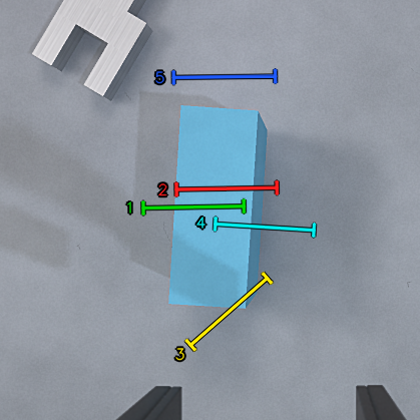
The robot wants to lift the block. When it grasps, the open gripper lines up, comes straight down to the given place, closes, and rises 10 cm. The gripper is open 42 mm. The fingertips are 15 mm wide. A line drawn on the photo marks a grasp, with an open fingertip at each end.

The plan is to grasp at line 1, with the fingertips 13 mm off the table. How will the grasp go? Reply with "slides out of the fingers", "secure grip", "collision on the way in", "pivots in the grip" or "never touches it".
collision on the way in
